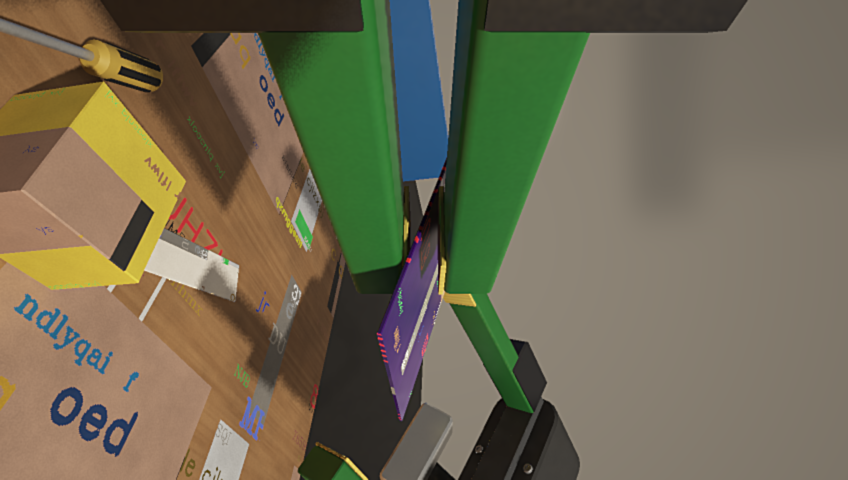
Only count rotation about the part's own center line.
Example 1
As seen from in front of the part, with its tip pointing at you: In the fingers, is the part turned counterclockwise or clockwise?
Counterclockwise
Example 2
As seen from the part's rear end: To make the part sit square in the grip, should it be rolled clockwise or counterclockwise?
Counterclockwise
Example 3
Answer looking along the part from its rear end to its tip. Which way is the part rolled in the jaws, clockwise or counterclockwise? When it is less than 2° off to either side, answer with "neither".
Clockwise
